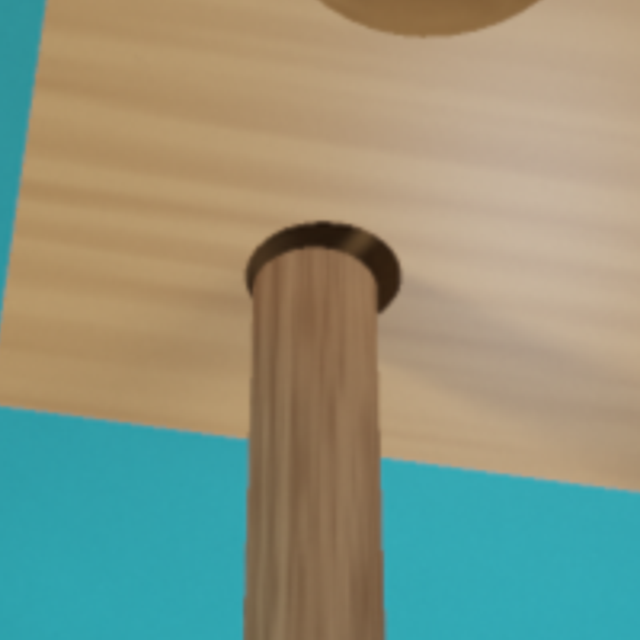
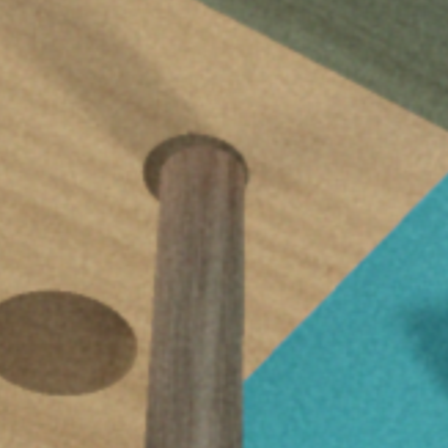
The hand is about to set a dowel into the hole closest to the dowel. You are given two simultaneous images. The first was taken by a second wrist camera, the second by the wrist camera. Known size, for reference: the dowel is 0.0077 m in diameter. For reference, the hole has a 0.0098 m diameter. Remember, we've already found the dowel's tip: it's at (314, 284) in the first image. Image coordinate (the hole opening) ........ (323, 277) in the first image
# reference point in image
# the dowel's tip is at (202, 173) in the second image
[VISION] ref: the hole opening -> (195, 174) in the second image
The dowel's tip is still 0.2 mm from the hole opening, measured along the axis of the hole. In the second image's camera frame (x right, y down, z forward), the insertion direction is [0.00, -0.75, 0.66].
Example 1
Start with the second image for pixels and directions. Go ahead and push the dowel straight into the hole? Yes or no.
Yes. It's lined up and straight, so guide it straight in.
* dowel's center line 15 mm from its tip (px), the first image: (314, 472)
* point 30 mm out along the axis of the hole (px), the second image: (185, 433)
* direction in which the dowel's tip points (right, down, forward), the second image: [0.00, -0.75, 0.66]
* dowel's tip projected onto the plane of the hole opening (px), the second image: (202, 172)
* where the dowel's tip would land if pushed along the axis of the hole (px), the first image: (314, 282)

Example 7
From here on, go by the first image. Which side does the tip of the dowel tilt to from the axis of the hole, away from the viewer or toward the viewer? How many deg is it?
0 degrees

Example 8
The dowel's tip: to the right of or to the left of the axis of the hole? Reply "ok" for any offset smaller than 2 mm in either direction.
ok
